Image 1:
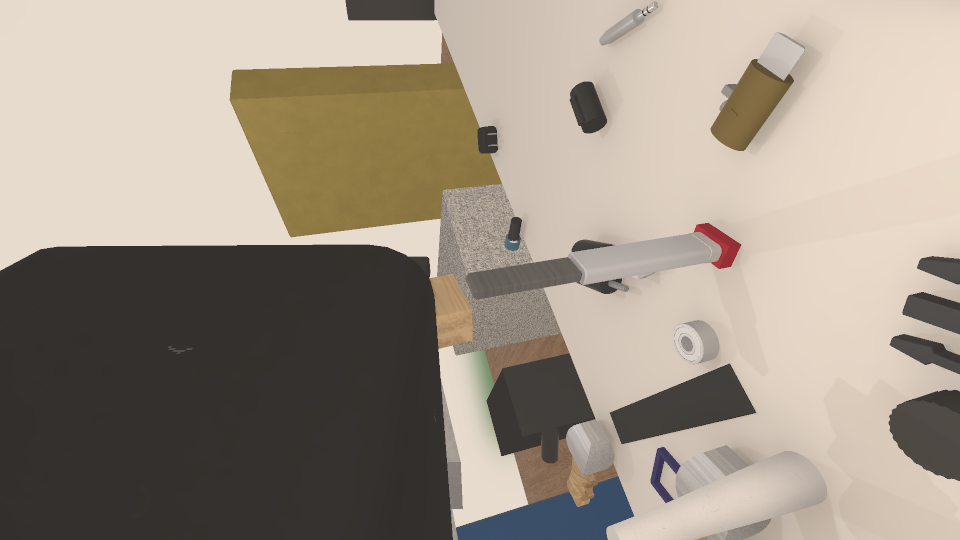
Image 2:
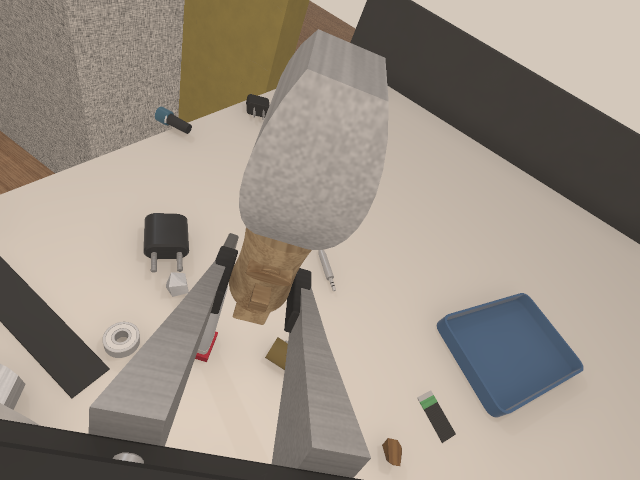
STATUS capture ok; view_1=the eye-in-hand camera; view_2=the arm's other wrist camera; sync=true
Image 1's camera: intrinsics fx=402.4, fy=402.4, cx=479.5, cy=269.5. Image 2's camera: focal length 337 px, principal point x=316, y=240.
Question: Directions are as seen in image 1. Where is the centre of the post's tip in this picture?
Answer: x=469, y=286
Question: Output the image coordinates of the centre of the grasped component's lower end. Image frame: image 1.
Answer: x=462, y=305
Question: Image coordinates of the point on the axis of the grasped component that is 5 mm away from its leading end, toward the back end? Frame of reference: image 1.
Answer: x=447, y=309
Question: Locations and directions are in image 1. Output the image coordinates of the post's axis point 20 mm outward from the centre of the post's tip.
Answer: x=421, y=294
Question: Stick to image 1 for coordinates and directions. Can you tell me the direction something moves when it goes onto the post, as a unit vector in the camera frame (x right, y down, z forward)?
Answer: [0.96, -0.15, 0.24]
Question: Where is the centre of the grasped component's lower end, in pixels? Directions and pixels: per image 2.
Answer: x=254, y=298
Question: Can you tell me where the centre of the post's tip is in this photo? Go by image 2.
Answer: x=230, y=242
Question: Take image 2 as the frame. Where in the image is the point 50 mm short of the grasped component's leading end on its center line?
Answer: x=286, y=218
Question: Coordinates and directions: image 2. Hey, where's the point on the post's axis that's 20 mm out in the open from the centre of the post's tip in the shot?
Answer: x=237, y=214
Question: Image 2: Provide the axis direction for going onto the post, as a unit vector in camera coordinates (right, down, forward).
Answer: [-0.34, 0.62, 0.71]
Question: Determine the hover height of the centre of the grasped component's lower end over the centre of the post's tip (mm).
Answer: 11 mm
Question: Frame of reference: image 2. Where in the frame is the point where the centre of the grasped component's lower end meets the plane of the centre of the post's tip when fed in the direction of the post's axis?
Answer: x=248, y=311
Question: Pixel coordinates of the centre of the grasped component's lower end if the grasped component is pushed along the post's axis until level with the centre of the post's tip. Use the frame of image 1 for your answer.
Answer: x=496, y=299
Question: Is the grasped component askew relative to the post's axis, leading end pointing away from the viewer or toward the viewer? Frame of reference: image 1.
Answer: away
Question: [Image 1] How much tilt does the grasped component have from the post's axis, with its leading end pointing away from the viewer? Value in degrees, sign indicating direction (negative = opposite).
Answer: +2
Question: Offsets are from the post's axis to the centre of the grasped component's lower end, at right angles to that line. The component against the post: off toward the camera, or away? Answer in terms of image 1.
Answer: toward the camera
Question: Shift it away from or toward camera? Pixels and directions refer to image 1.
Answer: Away
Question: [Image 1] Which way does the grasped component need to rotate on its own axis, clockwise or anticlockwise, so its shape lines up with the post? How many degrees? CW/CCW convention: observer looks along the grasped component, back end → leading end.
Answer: clockwise, 4 degrees
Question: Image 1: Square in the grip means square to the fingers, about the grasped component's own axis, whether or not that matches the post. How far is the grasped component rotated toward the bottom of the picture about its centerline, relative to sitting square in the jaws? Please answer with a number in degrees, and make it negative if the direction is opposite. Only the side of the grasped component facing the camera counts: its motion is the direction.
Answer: 0
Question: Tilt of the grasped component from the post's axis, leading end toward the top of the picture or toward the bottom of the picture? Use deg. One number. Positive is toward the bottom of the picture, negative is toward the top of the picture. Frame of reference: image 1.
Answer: -2
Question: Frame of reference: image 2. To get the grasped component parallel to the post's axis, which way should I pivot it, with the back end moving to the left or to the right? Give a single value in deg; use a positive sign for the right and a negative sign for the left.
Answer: 0
